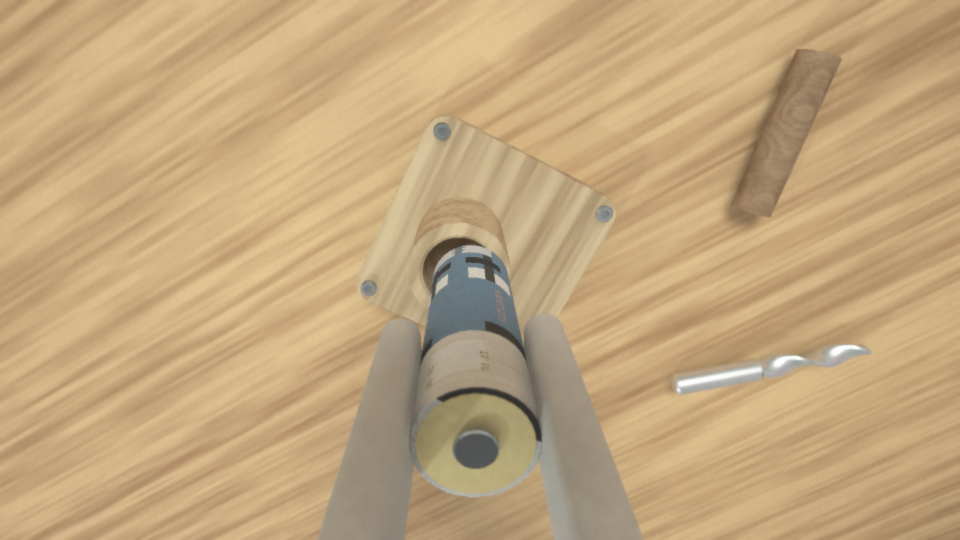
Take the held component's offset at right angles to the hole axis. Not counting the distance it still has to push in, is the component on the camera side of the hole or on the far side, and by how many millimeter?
On the camera side, 2 mm.
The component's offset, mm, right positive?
3 mm
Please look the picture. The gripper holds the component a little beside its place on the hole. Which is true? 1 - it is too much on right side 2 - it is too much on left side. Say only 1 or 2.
1
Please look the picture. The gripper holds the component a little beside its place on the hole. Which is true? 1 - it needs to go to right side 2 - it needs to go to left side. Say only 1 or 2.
2
